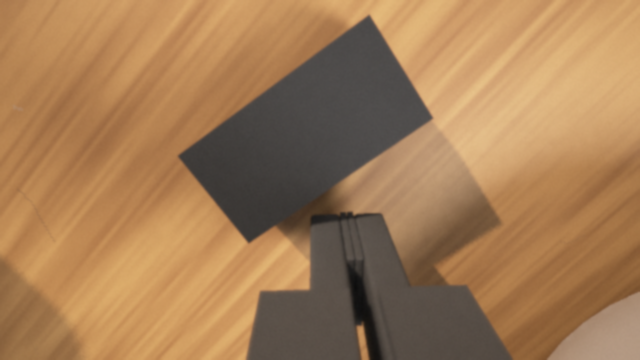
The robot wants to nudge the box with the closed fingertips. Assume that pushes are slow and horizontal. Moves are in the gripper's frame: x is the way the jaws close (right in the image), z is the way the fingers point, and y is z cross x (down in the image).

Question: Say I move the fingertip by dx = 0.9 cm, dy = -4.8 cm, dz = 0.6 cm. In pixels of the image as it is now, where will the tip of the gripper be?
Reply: (373, 102)

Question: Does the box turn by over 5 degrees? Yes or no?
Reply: Yes

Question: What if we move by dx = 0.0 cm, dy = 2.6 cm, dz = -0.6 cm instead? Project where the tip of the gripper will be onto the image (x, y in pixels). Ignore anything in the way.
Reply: (347, 310)

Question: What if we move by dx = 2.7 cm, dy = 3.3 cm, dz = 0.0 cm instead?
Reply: (415, 313)

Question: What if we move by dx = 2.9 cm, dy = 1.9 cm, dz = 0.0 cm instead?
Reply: (424, 282)
